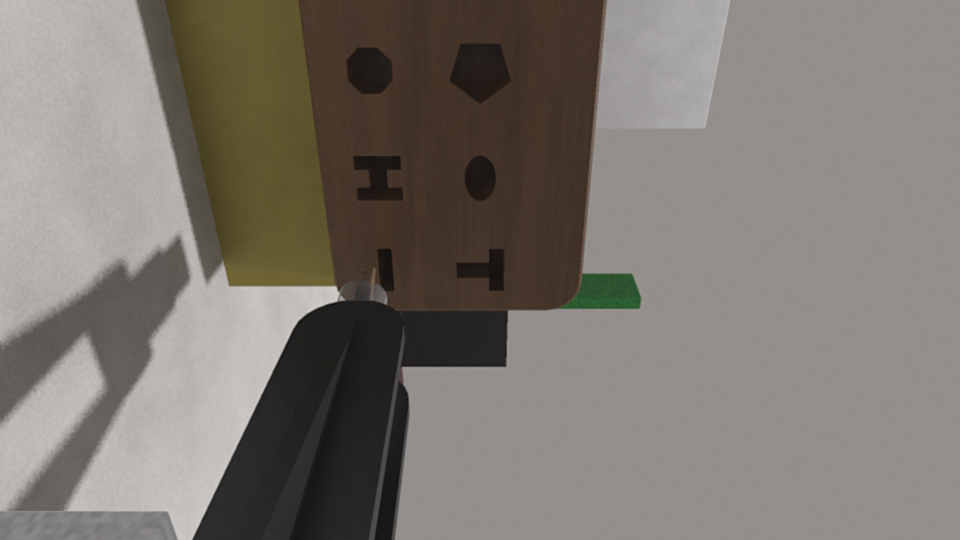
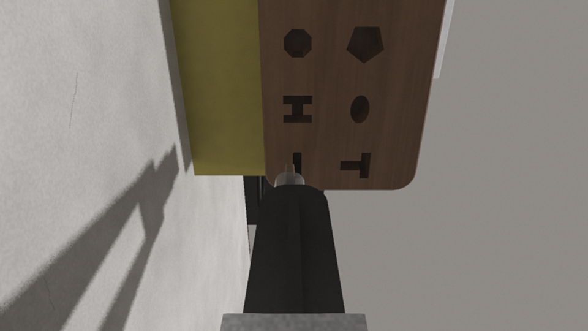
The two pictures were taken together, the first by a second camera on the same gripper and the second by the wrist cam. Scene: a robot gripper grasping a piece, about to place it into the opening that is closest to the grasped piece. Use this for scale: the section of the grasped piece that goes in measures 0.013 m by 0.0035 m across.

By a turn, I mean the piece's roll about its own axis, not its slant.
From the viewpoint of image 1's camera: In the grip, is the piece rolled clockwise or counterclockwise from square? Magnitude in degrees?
clockwise, 8.8 deg
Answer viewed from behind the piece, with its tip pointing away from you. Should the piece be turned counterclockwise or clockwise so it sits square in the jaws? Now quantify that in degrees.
counterclockwise, 8.8 deg
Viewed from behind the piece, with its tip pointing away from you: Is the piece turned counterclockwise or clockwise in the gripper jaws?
clockwise
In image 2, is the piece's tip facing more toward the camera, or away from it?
away
